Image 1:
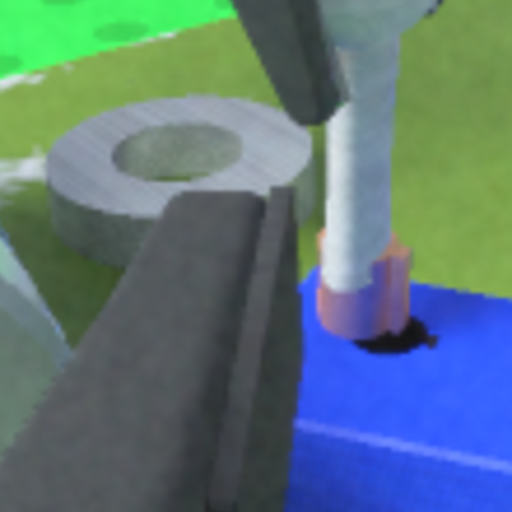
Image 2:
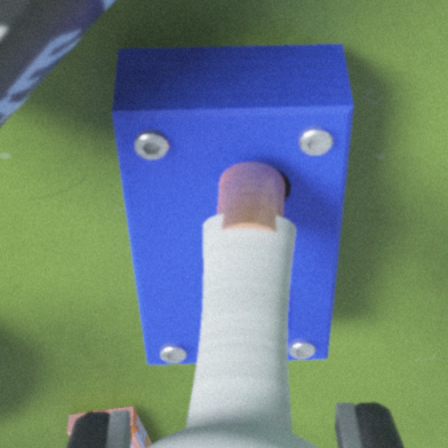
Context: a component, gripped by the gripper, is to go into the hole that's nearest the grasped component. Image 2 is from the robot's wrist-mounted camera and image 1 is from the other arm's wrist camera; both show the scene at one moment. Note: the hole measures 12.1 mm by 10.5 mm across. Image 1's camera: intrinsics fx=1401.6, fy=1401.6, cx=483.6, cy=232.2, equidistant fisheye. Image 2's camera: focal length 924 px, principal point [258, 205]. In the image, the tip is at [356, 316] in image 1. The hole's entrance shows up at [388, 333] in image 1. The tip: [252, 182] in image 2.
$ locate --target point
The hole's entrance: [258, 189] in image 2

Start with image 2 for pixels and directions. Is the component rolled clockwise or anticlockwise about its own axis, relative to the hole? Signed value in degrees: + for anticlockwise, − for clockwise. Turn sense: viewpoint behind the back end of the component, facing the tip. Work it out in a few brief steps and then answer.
Across its tip, its midline runs from [221, 181] to [282, 183]
Matched to the hole, that would run from [221, 181] to [282, 183]
So it's rolled about 0°
=> 0
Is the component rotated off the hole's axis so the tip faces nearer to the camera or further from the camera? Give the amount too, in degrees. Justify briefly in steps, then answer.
Tip at [252, 182]
30 mm back along its center line: [243, 349]
If it were straight, that would be at [260, 339]
The difference has a component of 9.9 px further from the camera
At about 4.39 px/mm, that's 9.9 / 4.39 = 2.3 mm
Its back end leans asin(2.3 / 30) = 4° that way, so its tip points nearer to the camera
=> 4° nearer
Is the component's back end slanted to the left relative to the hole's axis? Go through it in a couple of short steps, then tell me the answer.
Tip at [252, 182]
30 mm back along its center line: [243, 349]
If it were straight, that would be at [260, 339]
The difference has a component of 18.1 px to the left
At about 7.43 px/mm, that's 18.1 / 7.43 = 2.4 mm
Its back end leans asin(2.4 / 30) = 5° that way, so its tip points to the right
=> yes
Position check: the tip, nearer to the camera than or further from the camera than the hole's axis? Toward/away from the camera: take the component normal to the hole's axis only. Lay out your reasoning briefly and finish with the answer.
Image 2: tip at [252, 182], hole at [258, 189]
Image 1: tip at [356, 316], hole at [388, 333]
Let g be the gap along the axis, d the offset away from image 2's camera, and s the offset to the right in image 2
s ≈ -1.0 mm
In image 2 it looks -1.1 mm out along the axis: 0.71 g + 0.71 d = -1.1
In image 1 it looks 2.3 mm out along the axis: 0.83 g - 0.17 d + 0.53 s = 2.3
Solving: g = 2.6 mm, d = -4.1 mm
=> nearer
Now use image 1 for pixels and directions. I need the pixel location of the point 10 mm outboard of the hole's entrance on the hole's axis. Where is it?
[387, 268]
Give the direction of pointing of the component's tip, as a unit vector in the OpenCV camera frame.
[-0.07, 0.82, 0.57]
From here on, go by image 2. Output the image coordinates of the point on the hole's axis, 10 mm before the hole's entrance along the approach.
[261, 235]
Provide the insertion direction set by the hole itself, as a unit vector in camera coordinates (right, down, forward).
[-0.04, -0.72, 0.70]
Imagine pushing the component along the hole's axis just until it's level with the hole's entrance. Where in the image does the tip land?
[251, 171]
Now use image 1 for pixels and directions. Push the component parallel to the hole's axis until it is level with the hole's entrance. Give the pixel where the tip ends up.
[356, 332]
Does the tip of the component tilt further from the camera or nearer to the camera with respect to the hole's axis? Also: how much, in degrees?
6° further
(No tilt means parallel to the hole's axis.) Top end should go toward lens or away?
away
